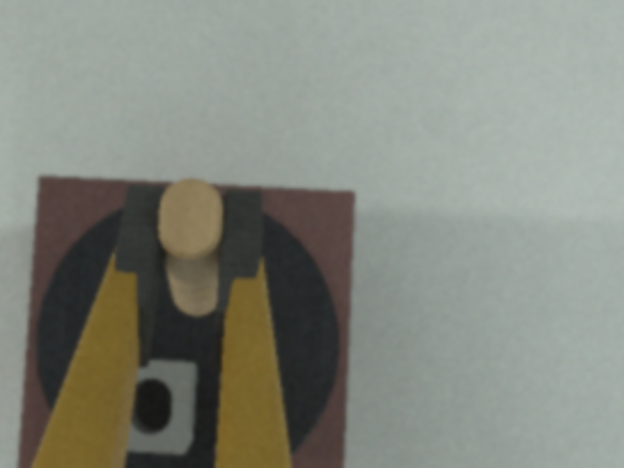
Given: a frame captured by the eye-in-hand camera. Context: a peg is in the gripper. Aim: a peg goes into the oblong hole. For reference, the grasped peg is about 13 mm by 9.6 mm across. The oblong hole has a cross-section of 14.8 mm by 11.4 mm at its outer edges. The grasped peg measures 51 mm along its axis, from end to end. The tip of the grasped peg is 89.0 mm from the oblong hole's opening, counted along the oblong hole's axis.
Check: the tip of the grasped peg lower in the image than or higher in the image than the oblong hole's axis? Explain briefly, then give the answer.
Tip at (197, 282), oblong hole at (150, 406)
Gap along the axis ≈ 89.0 mm
Pushed straight in, it lands at (209, 303)
Its miss has a component of 103.1 px toward the top of the picture
Scale that way ≈ 3.82 px/mm
Offset = 103.1 / 3.82 = 27.0 mm
Final answer: Higher

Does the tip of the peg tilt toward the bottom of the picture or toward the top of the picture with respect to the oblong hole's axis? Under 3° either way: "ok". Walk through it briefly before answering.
Tip at (197, 282)
50 mm back along its center line: (190, 219)
If it were straight, that would be at (186, 263)
The difference has a component of 44.4 px toward the top of the picture
At about 6.49 px/mm, that's 44.4 / 6.49 = 6.8 mm
Its back end leans asin(6.8 / 50) = 8° that way, so its tip points toward the bottom of the picture
Final answer: Down
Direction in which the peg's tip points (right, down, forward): [0.02, 0.26, 0.97]
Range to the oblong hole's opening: 32.8 cm
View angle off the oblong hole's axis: 5°
